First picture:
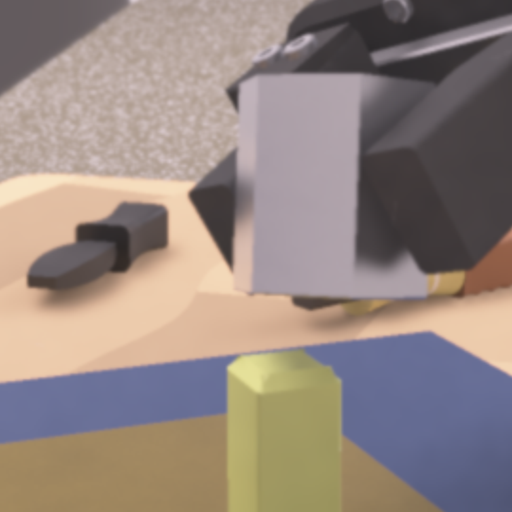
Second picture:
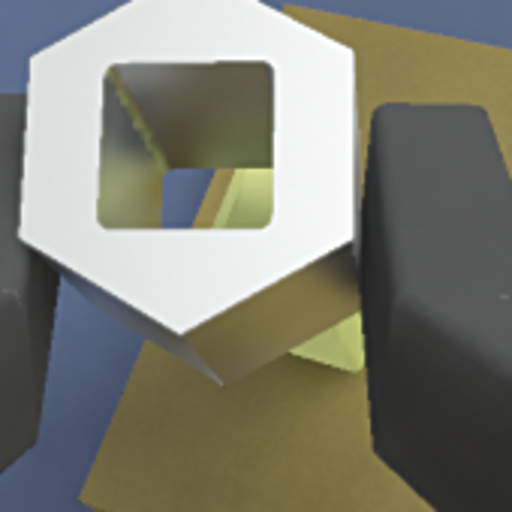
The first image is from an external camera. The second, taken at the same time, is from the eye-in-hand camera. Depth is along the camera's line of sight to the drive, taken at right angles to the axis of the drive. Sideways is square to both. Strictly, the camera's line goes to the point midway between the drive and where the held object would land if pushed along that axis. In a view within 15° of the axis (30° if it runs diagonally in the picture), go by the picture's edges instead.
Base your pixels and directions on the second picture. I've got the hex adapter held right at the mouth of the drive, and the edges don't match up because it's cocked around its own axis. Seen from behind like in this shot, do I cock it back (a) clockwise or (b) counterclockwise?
a

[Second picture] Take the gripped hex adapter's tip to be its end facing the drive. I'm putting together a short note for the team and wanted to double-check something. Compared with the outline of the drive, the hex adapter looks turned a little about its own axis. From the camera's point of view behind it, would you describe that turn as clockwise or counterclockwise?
Counterclockwise

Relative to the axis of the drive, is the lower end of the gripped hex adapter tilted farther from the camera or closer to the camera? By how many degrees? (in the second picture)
Farther, 13°

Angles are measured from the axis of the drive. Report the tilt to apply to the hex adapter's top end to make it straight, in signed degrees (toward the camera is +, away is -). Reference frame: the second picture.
-13°

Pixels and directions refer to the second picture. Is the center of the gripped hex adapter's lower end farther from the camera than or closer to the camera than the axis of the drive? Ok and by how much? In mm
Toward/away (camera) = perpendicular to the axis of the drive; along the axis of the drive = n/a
Closer, 4.6 mm

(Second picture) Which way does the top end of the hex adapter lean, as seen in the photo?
Right

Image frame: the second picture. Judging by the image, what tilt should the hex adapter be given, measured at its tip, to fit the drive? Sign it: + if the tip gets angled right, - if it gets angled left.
2°
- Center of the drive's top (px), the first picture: (283, 361)
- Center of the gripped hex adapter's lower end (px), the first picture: (327, 294)
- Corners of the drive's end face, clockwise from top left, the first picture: (235, 355), (302, 346), (333, 367), (263, 376)
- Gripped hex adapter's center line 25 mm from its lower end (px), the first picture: (333, 115)
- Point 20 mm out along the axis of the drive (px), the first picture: (284, 221)
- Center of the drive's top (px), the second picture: (273, 210)
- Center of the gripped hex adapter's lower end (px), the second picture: (229, 236)
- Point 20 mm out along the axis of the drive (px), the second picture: (224, 118)
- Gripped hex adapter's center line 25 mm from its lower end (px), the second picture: (194, 161)
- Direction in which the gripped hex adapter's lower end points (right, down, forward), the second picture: [0.14, 0.25, 0.96]
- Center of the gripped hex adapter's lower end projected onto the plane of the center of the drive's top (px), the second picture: (252, 271)
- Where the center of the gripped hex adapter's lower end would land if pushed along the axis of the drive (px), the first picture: (327, 355)

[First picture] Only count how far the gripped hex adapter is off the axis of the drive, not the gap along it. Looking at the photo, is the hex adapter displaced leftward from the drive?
No

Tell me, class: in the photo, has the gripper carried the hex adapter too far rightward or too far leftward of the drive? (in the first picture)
It has carried it too far rightward.

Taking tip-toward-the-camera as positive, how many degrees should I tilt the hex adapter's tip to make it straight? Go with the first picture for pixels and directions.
-13 degrees
